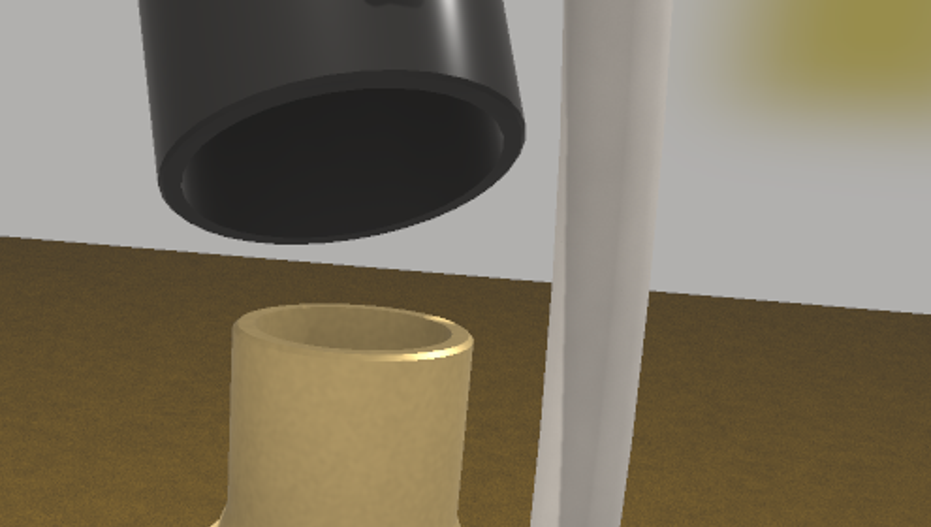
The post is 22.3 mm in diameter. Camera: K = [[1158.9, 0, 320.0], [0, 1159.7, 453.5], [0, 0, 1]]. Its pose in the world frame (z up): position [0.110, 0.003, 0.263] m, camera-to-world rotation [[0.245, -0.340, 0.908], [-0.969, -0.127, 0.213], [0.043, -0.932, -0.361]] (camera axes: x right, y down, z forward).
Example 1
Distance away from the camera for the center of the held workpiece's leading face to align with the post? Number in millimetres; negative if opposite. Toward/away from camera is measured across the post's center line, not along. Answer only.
16.9
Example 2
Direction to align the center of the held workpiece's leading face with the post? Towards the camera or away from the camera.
away
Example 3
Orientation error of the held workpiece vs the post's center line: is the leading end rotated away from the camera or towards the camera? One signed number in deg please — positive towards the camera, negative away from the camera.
30
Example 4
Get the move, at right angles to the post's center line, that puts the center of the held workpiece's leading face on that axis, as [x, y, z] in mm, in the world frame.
[16.8, 2.0, -0.8]
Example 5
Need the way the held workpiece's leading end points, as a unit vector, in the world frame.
[-0.48, -0.29, -0.83]
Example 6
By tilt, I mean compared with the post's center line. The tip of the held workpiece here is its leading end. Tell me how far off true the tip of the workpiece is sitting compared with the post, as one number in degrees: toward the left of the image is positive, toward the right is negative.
-11°
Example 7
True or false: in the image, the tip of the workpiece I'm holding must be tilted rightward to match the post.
False
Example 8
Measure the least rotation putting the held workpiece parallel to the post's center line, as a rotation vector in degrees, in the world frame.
[17, -27, -1]
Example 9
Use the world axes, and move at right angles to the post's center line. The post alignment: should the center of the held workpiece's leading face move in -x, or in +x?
+x
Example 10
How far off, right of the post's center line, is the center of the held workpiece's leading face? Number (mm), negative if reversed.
-1.6
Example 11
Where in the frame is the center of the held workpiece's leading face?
(342, 172)
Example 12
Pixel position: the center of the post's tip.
(353, 326)
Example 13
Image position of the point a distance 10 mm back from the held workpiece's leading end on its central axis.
(325, 52)
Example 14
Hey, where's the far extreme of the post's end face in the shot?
(353, 304)
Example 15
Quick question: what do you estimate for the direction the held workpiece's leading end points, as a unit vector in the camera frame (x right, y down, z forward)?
[0.13, 0.97, -0.20]
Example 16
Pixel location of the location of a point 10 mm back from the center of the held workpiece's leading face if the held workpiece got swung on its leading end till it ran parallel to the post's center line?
(350, 30)
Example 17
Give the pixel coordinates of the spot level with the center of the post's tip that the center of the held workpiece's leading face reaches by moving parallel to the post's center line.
(331, 371)
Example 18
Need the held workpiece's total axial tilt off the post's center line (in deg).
32 deg
